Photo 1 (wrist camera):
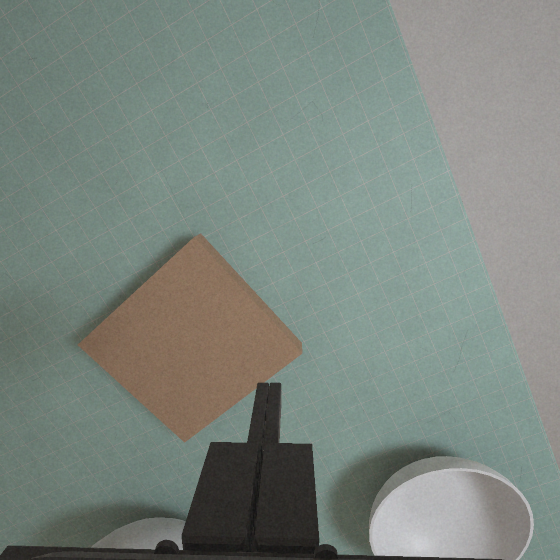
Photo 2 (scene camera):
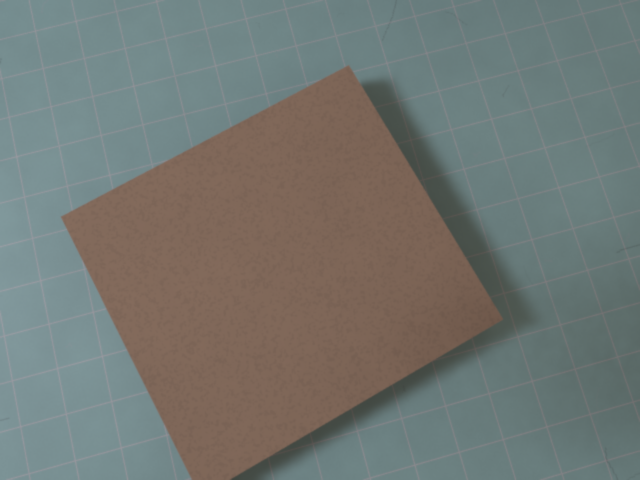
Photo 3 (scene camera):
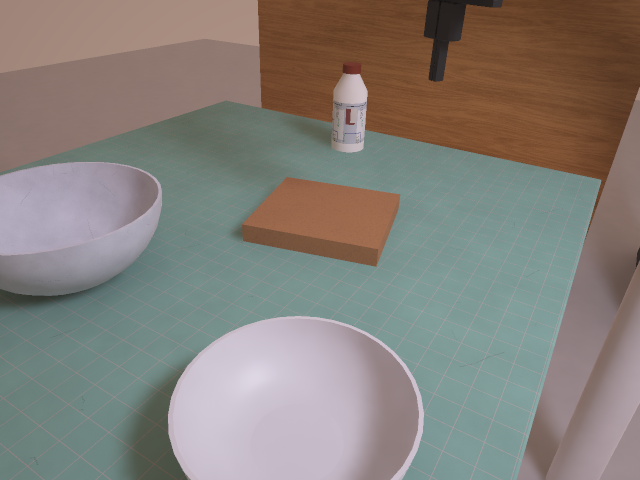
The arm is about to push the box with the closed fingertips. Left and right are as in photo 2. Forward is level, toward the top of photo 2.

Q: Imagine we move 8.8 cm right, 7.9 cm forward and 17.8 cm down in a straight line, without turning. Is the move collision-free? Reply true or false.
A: false
